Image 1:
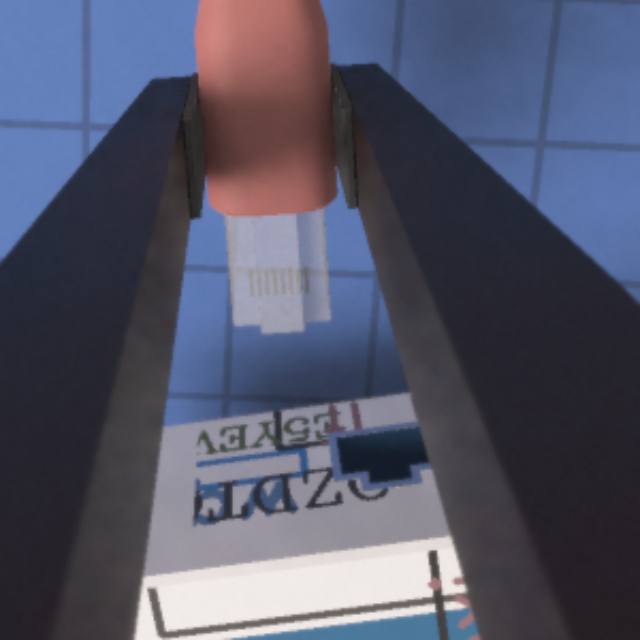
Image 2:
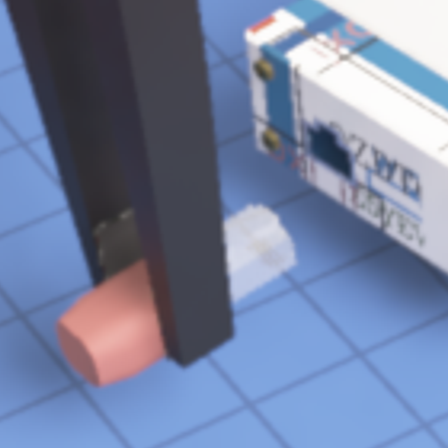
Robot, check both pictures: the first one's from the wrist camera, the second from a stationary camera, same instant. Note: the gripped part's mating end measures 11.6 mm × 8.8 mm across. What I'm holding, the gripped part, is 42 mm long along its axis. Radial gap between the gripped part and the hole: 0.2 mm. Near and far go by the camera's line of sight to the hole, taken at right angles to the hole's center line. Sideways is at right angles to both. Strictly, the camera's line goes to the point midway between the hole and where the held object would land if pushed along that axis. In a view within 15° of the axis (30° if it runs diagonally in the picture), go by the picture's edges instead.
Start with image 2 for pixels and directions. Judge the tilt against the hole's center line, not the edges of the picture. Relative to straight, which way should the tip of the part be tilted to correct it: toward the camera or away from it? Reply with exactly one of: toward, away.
away
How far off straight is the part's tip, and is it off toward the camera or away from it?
7°, toward the camera
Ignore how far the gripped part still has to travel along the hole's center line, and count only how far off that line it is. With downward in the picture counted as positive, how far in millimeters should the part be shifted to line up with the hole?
-7 mm
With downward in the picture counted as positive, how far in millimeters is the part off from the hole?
+7 mm
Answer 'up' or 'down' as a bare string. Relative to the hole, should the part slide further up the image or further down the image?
up
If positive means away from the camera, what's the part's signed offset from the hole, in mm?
-7 mm
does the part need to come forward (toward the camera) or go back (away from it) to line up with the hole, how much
back, 7 mm
